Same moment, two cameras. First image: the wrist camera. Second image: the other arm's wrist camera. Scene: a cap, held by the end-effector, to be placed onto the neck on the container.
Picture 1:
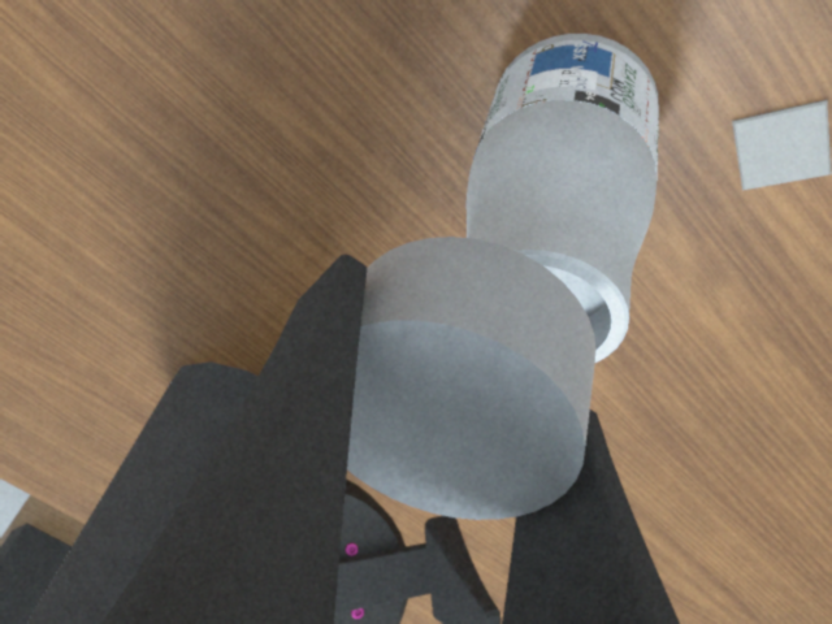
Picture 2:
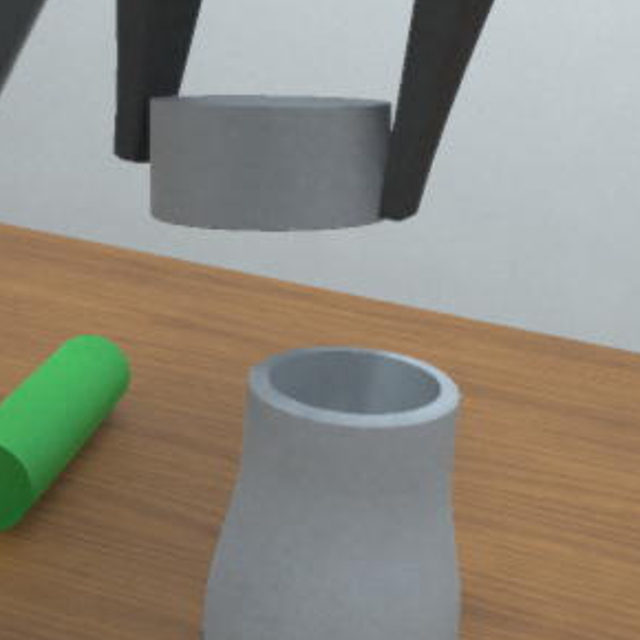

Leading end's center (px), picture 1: [467, 341]
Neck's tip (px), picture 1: [536, 318]
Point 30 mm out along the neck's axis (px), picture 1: [515, 436]
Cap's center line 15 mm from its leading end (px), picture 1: [446, 404]
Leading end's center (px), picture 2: [271, 214]
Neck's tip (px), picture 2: [355, 380]
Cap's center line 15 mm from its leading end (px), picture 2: [272, 131]
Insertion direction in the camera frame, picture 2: [-0.10, 0.97, 0.22]
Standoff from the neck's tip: 0.0254 m
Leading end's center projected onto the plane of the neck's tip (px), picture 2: [260, 348]
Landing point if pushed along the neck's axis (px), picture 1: [492, 244]

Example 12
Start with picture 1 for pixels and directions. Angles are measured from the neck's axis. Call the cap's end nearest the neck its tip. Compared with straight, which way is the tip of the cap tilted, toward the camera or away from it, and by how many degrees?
Away from the camera, 7°

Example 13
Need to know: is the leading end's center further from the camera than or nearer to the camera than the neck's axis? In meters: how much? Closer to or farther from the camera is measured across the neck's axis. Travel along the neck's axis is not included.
0.0182 m nearer

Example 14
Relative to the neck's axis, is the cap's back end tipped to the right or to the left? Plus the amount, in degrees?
2 degrees left
